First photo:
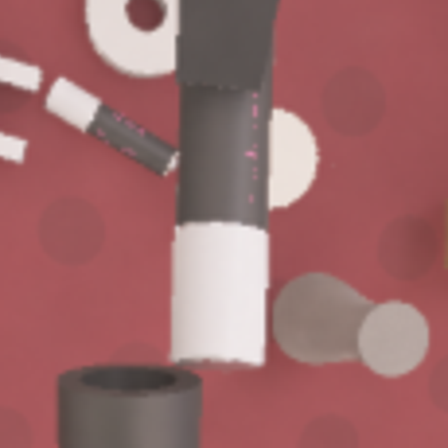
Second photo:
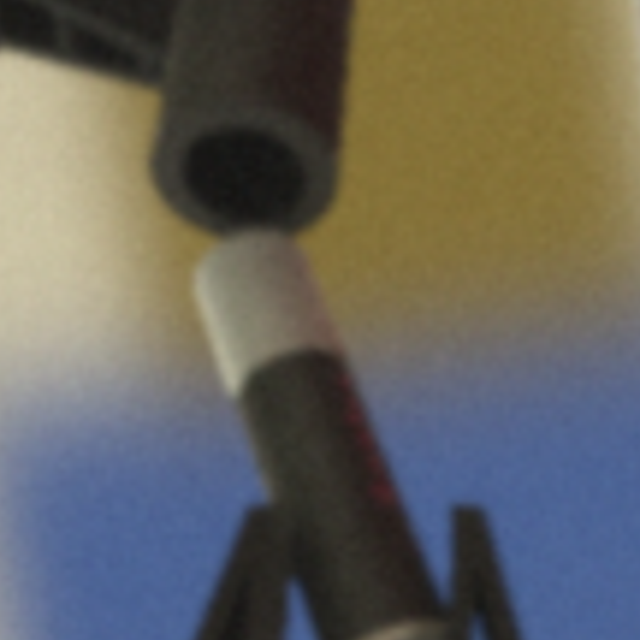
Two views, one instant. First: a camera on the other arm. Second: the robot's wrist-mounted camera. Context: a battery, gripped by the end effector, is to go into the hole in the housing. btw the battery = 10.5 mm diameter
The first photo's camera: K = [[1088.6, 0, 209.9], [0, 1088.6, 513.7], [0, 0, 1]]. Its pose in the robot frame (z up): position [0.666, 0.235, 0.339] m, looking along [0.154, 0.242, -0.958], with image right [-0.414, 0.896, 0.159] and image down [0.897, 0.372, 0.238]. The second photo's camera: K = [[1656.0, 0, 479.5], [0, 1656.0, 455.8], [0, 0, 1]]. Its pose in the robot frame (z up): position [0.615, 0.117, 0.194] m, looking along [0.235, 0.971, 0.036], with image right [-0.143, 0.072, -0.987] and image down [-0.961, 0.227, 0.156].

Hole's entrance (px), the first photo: (129, 379)
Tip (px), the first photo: (216, 365)
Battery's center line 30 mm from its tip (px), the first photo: (225, 99)
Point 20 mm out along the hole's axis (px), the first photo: (128, 195)
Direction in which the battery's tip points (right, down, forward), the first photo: [-0.03, 1.00, 0.00]
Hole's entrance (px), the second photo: (244, 175)
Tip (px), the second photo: (250, 269)
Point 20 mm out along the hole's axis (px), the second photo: (220, 348)
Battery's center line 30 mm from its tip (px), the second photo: (345, 528)
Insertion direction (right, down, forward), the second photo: [0.01, -0.79, 0.61]
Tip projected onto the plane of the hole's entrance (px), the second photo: (251, 255)
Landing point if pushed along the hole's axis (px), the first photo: (216, 380)
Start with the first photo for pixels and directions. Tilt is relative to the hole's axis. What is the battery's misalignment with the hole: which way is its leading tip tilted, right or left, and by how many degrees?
Left, 2 degrees
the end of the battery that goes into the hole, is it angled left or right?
left
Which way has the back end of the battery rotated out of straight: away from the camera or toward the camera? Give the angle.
Away from the camera, 20°
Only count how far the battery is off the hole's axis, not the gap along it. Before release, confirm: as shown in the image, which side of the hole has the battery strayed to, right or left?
Right
